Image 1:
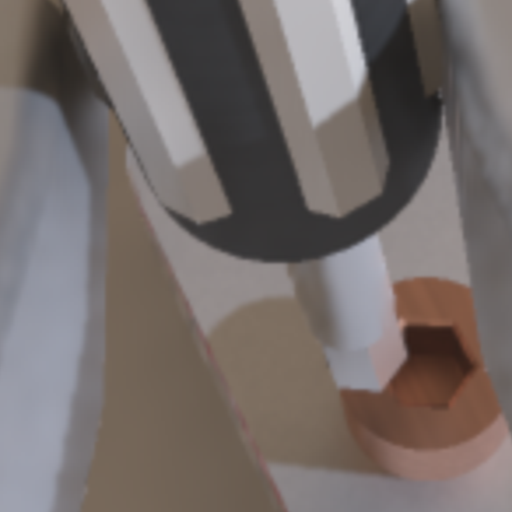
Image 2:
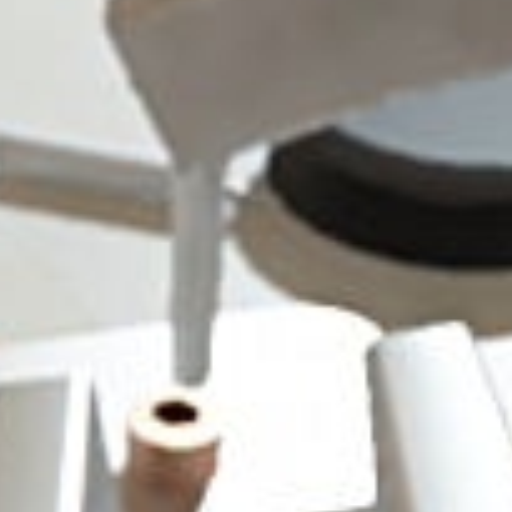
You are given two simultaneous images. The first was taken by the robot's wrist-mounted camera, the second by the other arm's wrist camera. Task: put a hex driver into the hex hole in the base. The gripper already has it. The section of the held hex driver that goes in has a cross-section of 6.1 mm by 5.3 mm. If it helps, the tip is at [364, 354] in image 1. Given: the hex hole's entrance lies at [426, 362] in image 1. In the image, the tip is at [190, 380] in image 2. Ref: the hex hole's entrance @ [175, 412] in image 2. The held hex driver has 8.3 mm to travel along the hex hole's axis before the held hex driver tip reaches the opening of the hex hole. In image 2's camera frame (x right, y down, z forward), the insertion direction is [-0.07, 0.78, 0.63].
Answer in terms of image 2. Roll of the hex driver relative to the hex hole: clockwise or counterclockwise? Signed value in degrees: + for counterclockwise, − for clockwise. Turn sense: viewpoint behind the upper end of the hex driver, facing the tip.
-3
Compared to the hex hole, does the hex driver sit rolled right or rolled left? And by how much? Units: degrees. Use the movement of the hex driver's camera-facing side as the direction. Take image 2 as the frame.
Left, 3°
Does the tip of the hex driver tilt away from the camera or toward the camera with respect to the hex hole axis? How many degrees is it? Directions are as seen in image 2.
Away, 3°
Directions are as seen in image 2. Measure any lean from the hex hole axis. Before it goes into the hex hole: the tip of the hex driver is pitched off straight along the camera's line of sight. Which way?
Away from the lens
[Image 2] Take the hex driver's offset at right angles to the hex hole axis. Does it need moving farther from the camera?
Yes.
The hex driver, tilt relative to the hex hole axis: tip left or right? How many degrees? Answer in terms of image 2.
Right, 1°
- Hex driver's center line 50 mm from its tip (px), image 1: [266, 53]
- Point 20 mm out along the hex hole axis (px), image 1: [418, 270]
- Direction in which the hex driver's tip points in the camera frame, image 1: [0.15, 0.43, 0.89]
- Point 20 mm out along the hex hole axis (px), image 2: [184, 280]
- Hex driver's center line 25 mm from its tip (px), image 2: [199, 208]
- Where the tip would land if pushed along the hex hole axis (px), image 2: [186, 433]
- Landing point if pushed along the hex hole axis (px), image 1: [369, 389]
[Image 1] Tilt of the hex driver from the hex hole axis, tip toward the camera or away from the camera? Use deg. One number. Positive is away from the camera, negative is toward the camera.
-1
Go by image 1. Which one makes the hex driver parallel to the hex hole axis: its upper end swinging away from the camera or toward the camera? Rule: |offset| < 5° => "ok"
ok
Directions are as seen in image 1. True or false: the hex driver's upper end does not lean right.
true
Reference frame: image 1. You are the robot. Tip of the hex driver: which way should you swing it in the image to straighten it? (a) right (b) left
b
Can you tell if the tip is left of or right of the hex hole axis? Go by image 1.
Left
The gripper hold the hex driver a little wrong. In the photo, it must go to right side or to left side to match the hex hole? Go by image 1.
Right side
